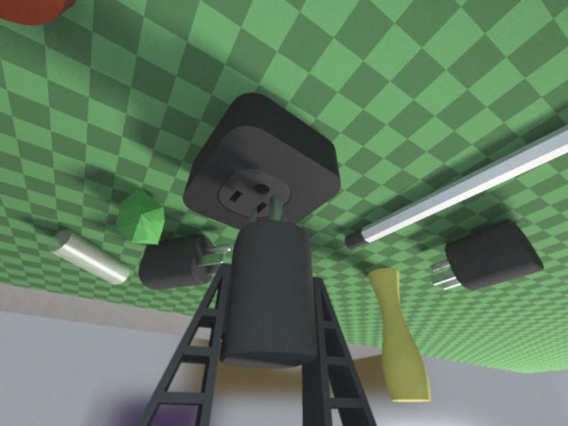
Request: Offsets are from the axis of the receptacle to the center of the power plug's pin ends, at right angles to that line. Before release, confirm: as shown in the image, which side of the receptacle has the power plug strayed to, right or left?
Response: Right
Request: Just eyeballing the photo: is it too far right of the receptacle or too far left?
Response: It's too far right.
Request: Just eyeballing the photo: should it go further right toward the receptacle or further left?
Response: It should go further left.
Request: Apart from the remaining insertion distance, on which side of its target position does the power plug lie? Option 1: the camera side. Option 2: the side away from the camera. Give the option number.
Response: 1
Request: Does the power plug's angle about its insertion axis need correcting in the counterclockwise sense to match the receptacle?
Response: No.
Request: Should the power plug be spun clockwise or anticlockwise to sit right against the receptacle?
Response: clockwise
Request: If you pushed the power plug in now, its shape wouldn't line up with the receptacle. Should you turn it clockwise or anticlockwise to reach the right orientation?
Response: Turn it clockwise.
